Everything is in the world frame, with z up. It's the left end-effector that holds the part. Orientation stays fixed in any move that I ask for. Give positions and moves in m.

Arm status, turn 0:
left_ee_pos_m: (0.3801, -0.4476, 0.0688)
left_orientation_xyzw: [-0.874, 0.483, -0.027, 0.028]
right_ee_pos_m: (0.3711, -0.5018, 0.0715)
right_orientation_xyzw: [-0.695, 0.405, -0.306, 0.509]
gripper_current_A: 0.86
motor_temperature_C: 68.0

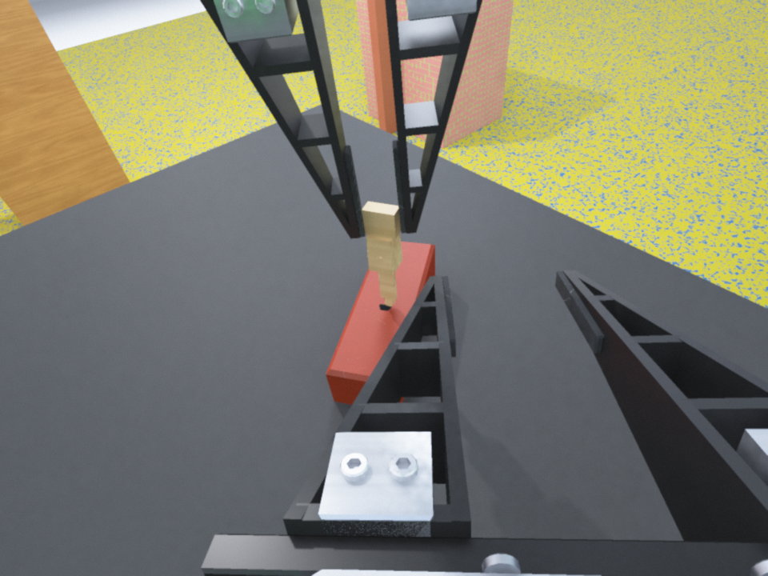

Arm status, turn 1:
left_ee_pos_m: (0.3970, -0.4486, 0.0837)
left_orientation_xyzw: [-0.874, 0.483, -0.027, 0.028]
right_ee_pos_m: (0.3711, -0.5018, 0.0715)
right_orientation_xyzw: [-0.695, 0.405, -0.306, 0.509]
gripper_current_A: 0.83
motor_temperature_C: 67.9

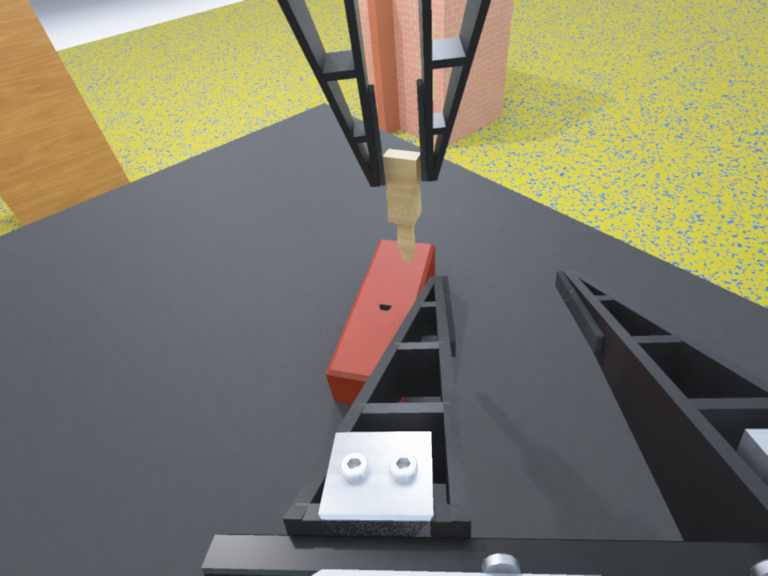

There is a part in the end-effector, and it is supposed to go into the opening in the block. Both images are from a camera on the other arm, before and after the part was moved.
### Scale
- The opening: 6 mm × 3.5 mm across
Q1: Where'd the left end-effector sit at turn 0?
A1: (0.3801, -0.4476, 0.0688)
